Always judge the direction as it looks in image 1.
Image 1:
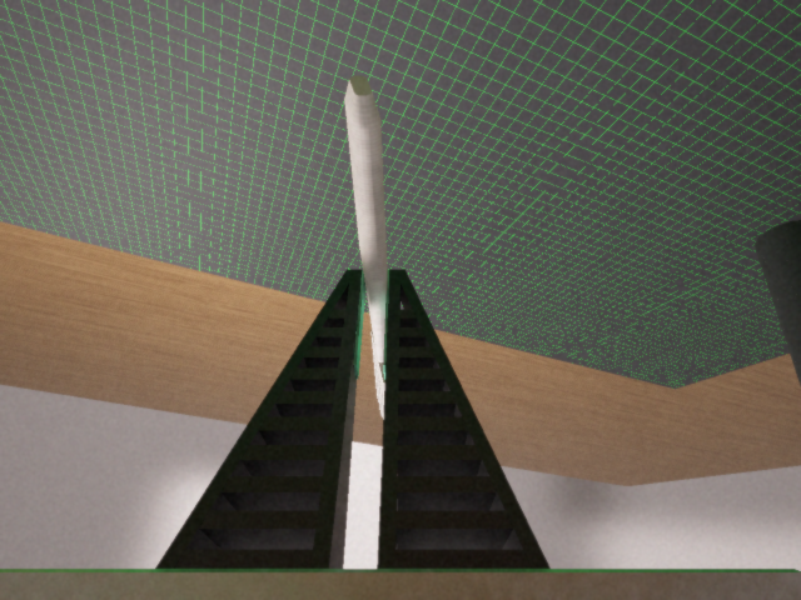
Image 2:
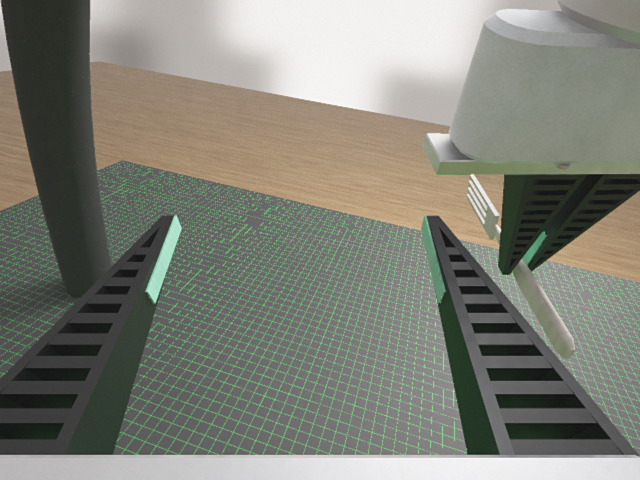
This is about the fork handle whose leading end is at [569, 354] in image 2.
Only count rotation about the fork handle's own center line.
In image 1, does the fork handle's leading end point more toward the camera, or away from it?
toward
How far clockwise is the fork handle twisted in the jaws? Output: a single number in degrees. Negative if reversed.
-13.3
